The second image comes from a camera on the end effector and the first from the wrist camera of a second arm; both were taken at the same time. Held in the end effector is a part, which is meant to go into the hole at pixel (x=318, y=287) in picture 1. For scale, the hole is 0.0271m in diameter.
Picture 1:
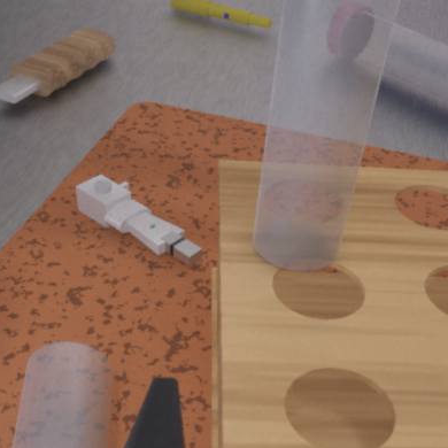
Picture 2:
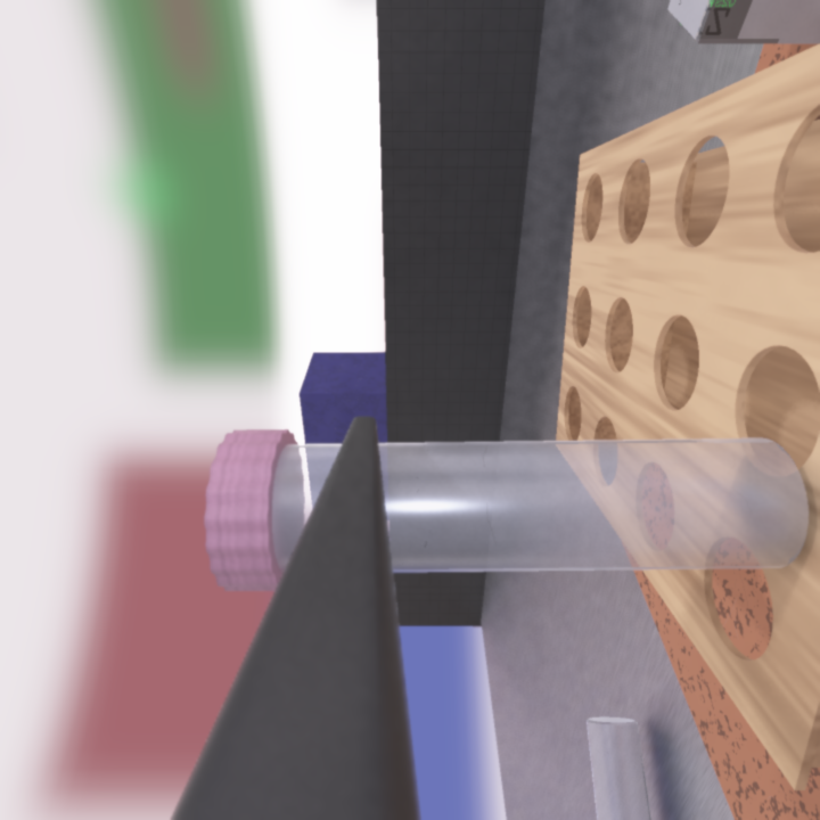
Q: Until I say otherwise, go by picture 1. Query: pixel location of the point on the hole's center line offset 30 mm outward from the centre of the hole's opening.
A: (338, 199)
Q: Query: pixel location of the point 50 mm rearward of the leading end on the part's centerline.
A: (324, 86)
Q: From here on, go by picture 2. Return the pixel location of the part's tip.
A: (768, 501)
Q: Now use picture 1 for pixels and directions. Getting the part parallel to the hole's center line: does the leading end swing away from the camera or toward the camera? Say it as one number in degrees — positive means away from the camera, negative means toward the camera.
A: 1
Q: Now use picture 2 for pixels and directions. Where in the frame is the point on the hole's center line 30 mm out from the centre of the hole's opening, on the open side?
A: (628, 411)
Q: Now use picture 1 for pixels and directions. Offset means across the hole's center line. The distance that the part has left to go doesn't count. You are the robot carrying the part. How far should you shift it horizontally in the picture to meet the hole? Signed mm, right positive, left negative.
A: +9 mm
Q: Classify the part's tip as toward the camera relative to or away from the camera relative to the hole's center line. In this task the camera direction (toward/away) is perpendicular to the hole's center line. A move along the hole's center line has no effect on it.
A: Away
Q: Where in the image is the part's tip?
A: (295, 246)
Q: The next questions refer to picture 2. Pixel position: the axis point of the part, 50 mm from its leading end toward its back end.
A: (526, 504)
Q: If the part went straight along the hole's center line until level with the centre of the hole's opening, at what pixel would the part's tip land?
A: (772, 501)
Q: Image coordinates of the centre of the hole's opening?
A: (773, 411)
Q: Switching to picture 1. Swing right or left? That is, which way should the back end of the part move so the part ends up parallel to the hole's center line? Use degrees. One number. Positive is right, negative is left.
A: 0
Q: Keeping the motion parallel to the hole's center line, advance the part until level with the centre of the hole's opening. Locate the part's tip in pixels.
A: (294, 248)
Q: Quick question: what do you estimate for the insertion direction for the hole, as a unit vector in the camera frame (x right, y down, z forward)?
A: [-0.06, 0.70, 0.71]
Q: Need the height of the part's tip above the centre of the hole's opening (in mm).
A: 1 mm
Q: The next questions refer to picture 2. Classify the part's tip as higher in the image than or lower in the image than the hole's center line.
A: Lower
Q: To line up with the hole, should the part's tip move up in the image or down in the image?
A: Up
